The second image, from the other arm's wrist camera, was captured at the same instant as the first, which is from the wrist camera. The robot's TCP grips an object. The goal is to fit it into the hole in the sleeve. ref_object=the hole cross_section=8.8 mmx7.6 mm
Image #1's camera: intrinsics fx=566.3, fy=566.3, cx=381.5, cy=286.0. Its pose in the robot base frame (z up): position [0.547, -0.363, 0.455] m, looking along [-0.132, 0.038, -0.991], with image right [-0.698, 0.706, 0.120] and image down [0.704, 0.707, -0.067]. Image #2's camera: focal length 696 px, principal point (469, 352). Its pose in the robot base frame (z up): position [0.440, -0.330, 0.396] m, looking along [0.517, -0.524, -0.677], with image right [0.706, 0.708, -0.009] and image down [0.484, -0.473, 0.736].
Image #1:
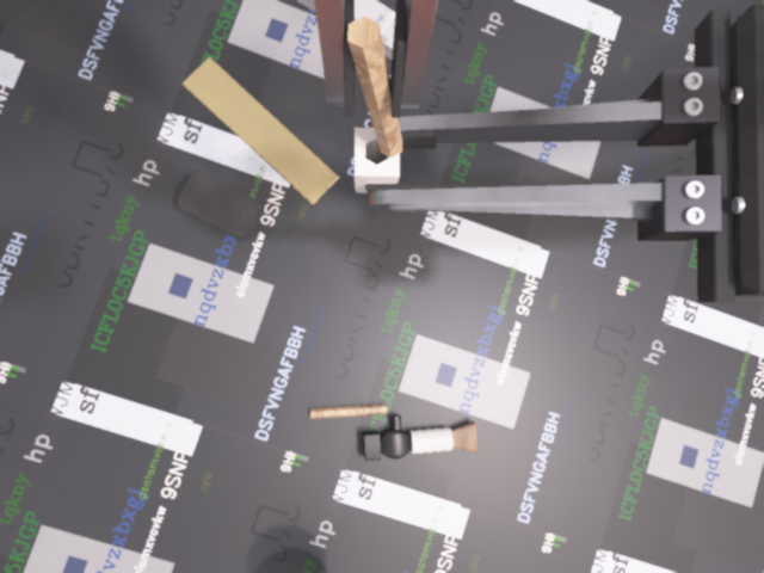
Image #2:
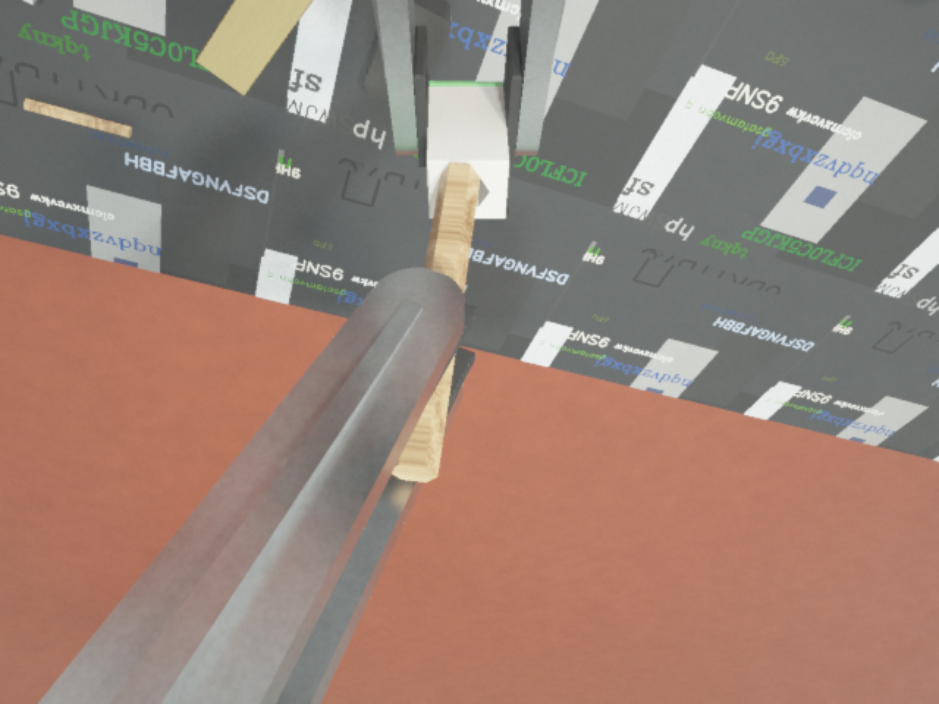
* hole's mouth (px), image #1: (377, 151)
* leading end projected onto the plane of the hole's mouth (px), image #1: (391, 147)
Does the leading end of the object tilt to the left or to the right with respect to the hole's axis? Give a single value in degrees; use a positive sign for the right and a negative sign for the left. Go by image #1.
9
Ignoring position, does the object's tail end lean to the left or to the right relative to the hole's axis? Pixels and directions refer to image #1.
left
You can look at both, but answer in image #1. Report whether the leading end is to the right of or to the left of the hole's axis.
right
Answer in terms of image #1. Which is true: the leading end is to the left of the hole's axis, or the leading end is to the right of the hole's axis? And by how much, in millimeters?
right, 4.4 mm
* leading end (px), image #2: (460, 176)
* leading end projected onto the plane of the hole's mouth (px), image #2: (460, 173)
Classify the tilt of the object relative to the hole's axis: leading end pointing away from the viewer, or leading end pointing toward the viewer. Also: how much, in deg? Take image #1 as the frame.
toward, 7°
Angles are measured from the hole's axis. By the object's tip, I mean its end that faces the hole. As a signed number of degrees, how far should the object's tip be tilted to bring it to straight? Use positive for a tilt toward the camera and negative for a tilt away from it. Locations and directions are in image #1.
-7°
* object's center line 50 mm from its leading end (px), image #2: (421, 416)
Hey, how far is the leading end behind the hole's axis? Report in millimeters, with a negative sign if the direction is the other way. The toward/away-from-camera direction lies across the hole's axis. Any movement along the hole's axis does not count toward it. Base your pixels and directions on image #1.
1.9
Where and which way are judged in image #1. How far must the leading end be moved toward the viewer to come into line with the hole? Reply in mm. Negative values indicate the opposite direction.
1.9
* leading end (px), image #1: (391, 146)
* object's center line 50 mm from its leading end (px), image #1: (369, 56)
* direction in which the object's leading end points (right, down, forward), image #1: [0.12, 0.17, 0.98]
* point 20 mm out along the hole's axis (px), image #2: (469, 265)
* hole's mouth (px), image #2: (467, 192)
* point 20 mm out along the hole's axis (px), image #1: (378, 131)
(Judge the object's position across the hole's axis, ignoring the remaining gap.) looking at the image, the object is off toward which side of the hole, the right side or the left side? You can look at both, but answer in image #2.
the left side
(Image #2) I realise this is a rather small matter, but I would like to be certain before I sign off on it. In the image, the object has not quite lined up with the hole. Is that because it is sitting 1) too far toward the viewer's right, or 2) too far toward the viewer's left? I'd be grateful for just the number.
2
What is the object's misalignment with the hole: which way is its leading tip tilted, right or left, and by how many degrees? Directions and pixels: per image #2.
Right, 8 degrees
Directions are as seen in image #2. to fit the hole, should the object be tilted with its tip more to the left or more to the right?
left
